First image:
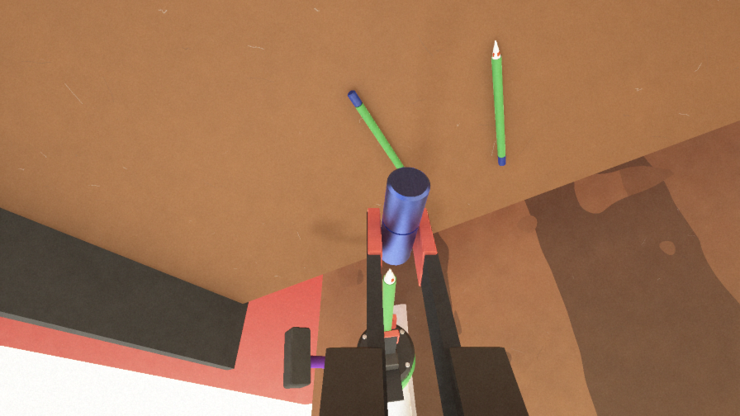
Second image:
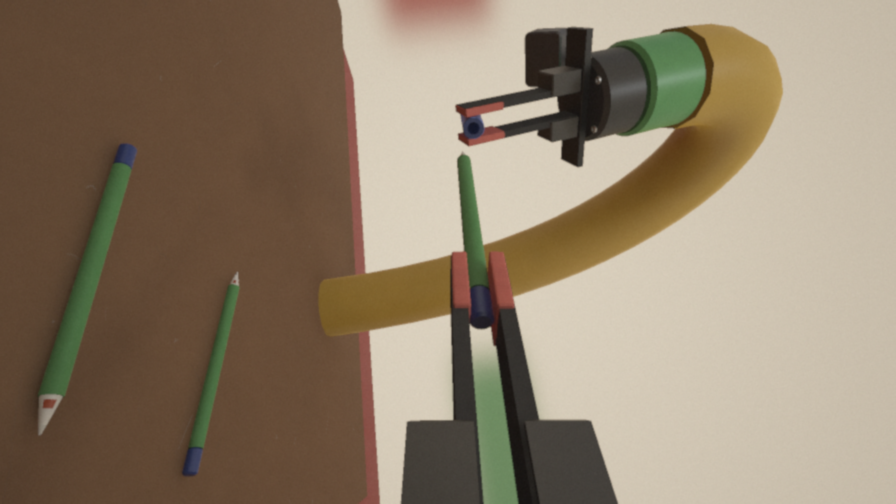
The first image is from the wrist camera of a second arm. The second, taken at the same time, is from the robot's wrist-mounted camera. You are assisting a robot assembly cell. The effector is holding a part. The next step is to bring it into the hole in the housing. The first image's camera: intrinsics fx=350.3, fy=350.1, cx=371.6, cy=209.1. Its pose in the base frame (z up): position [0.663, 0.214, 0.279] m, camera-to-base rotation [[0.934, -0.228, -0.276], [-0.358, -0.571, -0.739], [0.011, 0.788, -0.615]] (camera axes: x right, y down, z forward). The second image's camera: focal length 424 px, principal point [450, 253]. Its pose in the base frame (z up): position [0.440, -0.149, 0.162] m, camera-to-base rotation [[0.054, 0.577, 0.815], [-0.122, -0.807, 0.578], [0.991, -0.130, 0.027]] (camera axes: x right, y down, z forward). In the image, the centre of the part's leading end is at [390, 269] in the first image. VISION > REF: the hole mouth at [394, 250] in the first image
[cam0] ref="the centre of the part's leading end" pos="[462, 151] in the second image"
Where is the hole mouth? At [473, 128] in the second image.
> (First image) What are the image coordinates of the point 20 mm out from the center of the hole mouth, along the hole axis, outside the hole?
[390, 269]

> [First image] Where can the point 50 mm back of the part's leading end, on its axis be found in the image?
[388, 299]

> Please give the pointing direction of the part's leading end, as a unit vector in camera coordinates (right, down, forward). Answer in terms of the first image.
[-0.02, -0.55, -0.83]

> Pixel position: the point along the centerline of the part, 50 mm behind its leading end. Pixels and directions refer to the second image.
[466, 189]

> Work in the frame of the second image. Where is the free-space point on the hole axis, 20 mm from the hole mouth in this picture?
[475, 136]

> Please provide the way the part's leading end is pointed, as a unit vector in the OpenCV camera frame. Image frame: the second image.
[-0.02, -0.57, 0.82]

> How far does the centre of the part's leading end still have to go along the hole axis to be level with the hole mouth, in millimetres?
41 mm

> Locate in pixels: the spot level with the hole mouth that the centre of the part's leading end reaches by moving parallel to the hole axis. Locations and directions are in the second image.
[459, 132]

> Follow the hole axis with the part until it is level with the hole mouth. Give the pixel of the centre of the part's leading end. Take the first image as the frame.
[397, 232]

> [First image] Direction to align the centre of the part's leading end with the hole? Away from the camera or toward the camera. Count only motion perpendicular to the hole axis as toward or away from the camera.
Toward

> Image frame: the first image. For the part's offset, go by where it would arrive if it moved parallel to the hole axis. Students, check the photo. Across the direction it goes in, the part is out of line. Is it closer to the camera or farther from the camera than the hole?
Farther

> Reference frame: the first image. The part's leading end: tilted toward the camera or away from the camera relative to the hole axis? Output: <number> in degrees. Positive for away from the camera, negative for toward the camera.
-1

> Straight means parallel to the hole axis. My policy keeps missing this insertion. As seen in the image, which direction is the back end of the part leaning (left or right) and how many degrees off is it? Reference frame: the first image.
Right, 4 degrees

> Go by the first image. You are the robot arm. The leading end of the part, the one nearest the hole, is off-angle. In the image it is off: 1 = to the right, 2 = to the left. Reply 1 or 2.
2
